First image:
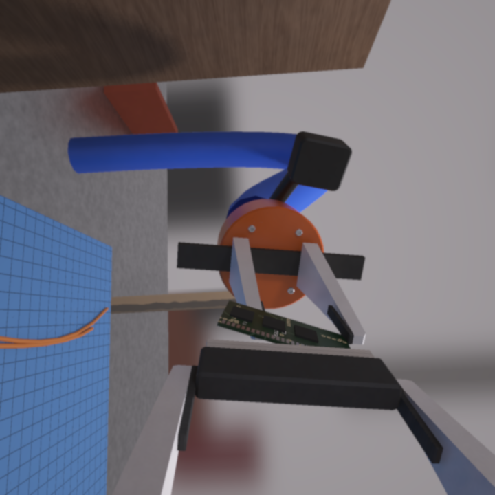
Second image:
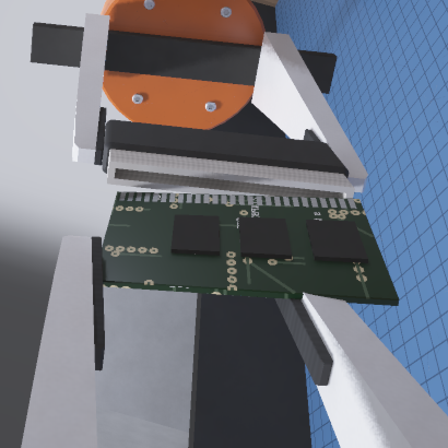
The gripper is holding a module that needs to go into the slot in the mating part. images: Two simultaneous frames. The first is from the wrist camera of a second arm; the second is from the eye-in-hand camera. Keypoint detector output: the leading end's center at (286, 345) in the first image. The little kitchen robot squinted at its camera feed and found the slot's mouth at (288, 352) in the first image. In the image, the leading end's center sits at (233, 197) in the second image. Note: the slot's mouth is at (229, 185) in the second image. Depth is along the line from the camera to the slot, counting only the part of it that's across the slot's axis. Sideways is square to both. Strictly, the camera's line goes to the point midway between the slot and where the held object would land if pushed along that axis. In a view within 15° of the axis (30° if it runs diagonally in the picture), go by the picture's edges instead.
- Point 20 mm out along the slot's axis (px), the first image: (281, 327)
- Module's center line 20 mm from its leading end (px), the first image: (286, 327)
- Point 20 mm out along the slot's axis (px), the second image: (246, 232)
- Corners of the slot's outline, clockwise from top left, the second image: (115, 168), (346, 193), (344, 203), (114, 178)
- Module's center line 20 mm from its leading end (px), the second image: (235, 253)
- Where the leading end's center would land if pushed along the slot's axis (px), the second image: (229, 186)
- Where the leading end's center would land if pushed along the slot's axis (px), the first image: (288, 352)

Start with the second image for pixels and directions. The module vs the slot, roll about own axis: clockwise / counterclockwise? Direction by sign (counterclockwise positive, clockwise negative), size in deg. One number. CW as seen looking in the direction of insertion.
10

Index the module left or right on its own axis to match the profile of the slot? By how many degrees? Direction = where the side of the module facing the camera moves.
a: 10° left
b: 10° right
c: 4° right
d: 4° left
b

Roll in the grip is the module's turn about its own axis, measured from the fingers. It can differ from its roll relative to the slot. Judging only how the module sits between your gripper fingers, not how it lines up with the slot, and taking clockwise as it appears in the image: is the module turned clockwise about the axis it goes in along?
No

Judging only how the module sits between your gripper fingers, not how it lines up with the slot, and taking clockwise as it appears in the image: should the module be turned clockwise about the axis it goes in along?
Yes

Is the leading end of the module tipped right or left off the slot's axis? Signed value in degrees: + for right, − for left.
10

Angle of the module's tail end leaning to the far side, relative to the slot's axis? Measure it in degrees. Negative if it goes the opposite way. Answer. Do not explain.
2

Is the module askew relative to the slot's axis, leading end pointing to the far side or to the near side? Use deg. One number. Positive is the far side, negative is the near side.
-2
